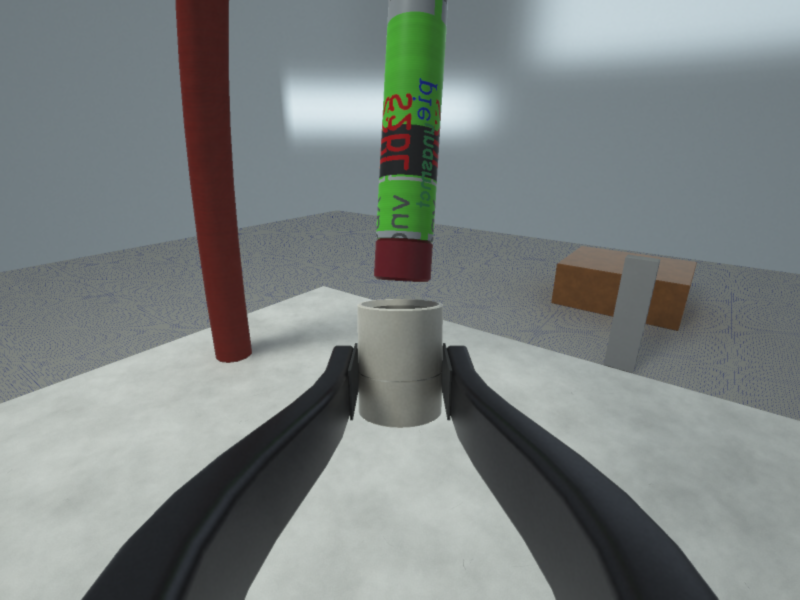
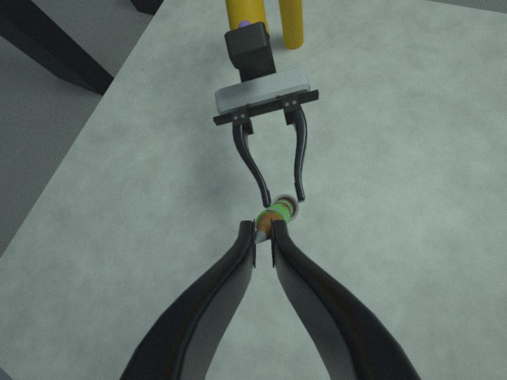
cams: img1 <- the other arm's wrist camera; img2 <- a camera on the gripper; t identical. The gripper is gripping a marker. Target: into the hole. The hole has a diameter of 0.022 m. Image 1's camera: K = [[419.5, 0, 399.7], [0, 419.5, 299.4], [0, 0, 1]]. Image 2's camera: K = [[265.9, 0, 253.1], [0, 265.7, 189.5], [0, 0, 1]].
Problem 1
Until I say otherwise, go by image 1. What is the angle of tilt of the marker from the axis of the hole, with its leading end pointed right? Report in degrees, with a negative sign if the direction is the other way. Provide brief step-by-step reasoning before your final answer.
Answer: Leading end at [402, 280]
50 mm back along its center line: [411, 126]
If it were straight, that would be at [402, 123]
The difference has a component of 9.0 px right
At about 3.12 px/mm, that's 9.0 / 3.12 = 2.9 mm
Its tail end leans asin(2.9 / 50) = 3° that way, so its leading end points left
Answer: -3
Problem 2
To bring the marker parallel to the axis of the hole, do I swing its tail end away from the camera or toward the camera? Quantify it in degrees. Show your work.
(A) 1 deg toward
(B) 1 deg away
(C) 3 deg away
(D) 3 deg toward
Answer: If it were straight, the marker would be seen about 86° from end-on
It's seen about 89° from end-on
Its tail end leans 89 - 86 = 3° away from the camera, so its leading end points toward the camera
Answer: D
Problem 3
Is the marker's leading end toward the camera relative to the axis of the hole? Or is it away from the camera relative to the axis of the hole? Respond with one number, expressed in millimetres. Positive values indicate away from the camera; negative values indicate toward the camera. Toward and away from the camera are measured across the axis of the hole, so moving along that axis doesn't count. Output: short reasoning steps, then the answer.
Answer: Leading end at [402, 280], hole at [400, 303]
Gap along the axis ≈ 7.7 mm
Pushed straight in, it lands at [402, 303]
Its miss has a component of 0.0 px toward the camera
Scale that way ≈ 0.38 px/mm
Offset = 0.0 / 0.38 = 0.0 mm
Answer: 0.0
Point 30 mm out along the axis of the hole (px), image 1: [400, 212]
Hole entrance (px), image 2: [284, 208]
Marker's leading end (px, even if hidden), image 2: [283, 208]
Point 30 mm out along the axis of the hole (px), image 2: [283, 210]
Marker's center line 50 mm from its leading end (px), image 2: [277, 216]
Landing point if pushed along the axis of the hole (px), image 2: [283, 208]
